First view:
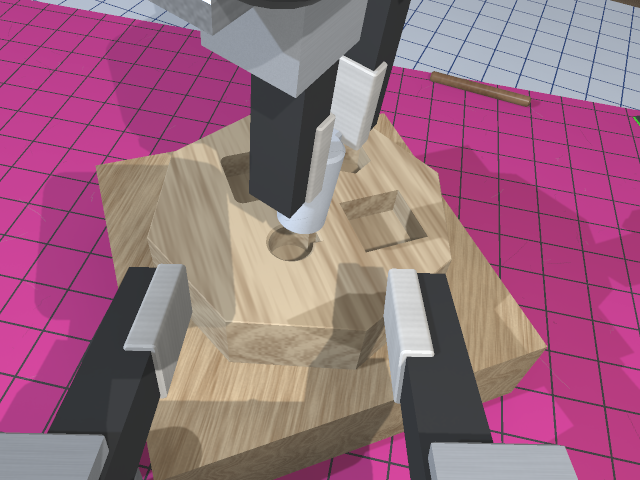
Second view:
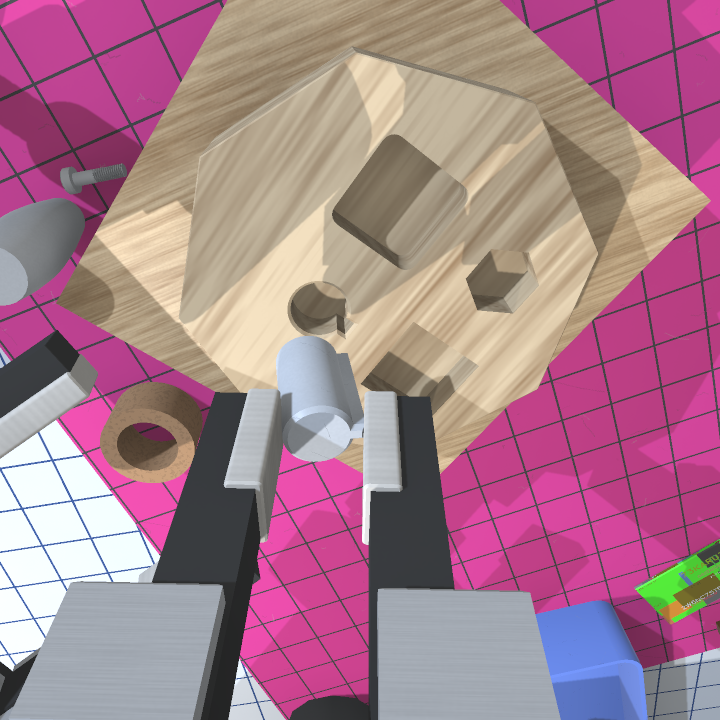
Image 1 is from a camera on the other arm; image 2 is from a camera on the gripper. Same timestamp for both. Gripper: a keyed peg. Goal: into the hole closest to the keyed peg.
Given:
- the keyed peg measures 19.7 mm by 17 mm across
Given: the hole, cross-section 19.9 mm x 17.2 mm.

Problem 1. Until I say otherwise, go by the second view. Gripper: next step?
Swing the keyed peg's rear end 6° left and 4° to the near side, pivoting on its tip. Roll it 36° clockwise, as seen from its rear end. Shift the keyed peg 3.3 mm right and 5.8 mm to the near side. Then push it straight in.
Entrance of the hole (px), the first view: [291, 241]
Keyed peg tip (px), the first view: [300, 218]
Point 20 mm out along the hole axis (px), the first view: [293, 205]
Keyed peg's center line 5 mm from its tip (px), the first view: [303, 208]
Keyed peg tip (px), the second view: [306, 360]
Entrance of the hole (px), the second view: [319, 310]
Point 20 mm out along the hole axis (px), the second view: [319, 341]
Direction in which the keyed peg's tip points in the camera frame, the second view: [-0.16, -0.55, 0.82]
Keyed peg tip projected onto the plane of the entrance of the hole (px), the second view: [307, 327]
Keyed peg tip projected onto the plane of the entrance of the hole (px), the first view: [297, 254]
